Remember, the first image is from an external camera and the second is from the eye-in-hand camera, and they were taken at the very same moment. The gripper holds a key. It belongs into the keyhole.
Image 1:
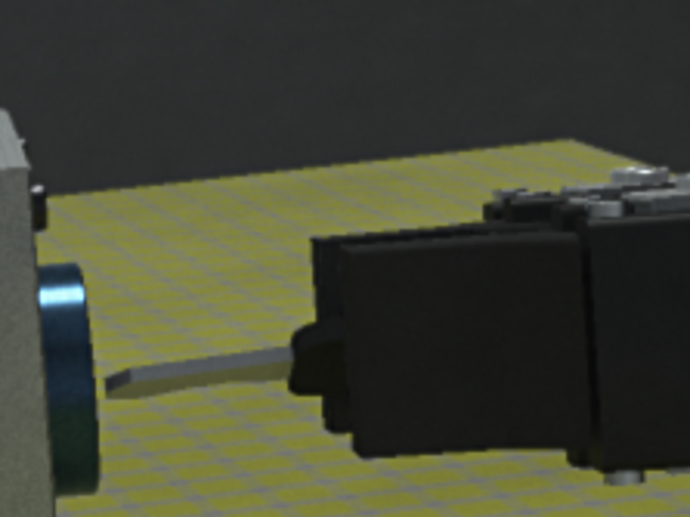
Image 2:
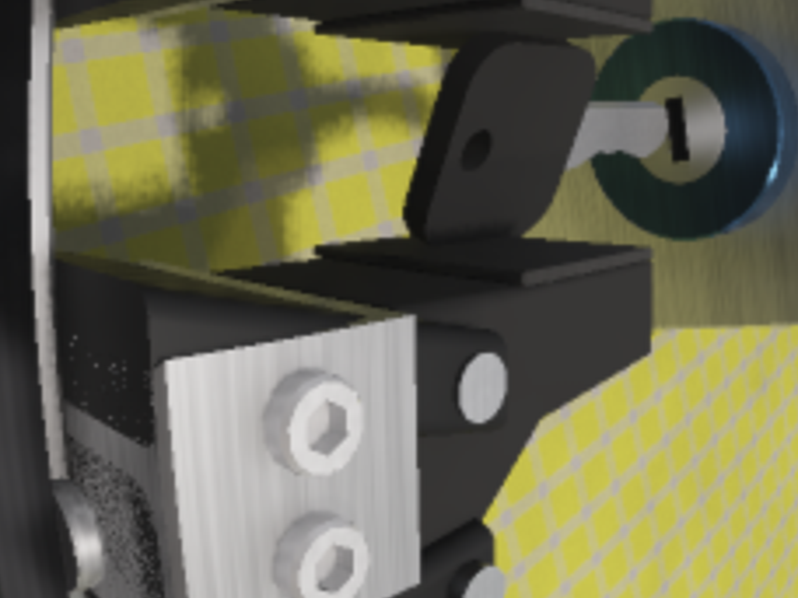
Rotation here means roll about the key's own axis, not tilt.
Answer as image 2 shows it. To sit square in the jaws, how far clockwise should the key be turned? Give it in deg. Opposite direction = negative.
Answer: -24
